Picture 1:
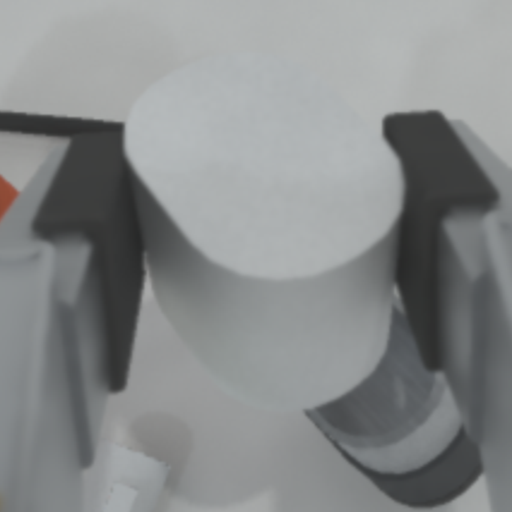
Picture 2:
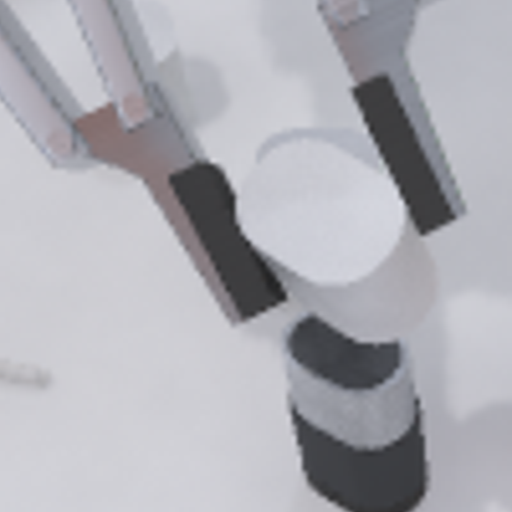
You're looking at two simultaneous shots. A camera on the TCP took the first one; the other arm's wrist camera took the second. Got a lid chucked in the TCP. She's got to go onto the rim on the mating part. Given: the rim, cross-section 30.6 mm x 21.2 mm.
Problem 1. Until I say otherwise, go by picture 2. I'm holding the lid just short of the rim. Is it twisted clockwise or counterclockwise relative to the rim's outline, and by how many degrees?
Clockwise, 3 degrees.

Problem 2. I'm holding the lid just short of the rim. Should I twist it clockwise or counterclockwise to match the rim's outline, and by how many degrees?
Counterclockwise, 3 degrees.

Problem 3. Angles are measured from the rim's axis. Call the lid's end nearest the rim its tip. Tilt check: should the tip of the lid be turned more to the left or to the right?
left

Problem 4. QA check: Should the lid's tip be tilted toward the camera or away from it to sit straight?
The tip should be tilted 16° toward the camera.

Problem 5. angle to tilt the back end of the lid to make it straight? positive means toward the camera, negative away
-16°

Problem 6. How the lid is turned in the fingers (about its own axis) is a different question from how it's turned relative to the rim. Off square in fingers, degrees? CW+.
-30°

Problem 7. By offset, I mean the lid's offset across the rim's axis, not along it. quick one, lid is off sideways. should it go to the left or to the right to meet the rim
to the left

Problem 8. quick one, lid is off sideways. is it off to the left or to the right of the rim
to the right
